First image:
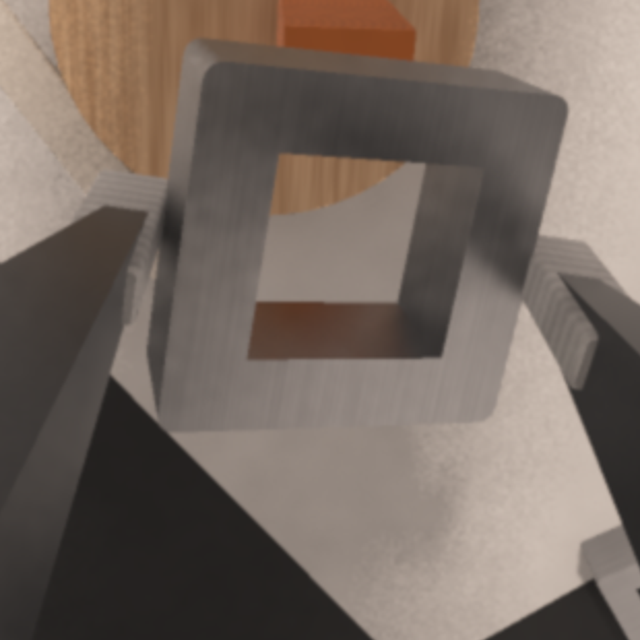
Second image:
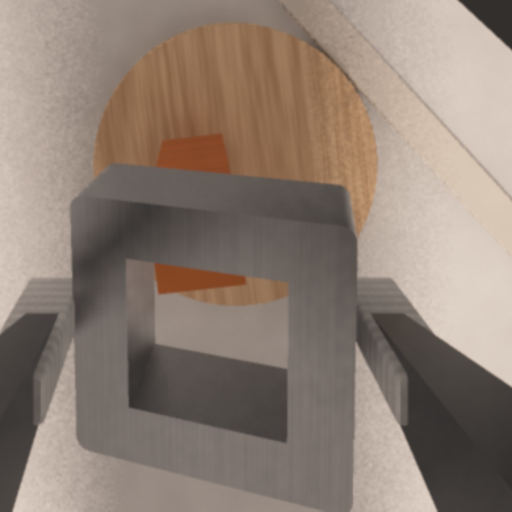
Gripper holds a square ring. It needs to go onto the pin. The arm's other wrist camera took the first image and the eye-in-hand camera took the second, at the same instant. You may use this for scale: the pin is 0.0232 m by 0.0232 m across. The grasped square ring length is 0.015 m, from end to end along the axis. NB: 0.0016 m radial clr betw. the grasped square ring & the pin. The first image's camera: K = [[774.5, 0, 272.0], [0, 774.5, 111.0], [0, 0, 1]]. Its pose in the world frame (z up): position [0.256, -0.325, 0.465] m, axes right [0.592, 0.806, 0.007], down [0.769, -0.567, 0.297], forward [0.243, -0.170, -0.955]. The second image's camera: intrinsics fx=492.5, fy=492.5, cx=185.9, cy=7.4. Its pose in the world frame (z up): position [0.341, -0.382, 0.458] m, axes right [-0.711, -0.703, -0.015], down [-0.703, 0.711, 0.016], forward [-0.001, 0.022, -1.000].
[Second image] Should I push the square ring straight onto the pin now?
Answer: Not yet. Tilt the square ring's tail end 14 degrees to the right and 3 degrees toward the viewer, pivoting on its leading end. Roll it 7 degrees anticlockwise, as seen from its tail end. Shift the square ring 5 mm to the left and 9 mm away from the viewer. Then slide it straight on.
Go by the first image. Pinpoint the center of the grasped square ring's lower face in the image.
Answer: (328,216)
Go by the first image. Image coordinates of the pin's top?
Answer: (346,92)
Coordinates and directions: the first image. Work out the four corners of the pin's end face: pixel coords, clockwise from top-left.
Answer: (284,26), (416,30), (405,154), (279,150)
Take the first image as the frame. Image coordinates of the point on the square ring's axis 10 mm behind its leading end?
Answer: (353,246)
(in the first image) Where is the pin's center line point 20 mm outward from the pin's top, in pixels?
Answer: (358,127)
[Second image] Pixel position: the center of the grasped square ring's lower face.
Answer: (220,290)
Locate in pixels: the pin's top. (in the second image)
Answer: (196,245)
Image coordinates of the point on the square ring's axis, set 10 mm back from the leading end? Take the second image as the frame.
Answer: (210,327)
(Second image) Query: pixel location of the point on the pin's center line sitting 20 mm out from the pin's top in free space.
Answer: (197,291)
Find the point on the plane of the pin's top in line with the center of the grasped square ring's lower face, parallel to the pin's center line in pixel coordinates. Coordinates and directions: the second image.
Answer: (213,211)
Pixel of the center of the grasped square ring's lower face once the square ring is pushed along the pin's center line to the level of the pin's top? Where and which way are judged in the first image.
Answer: (314,135)
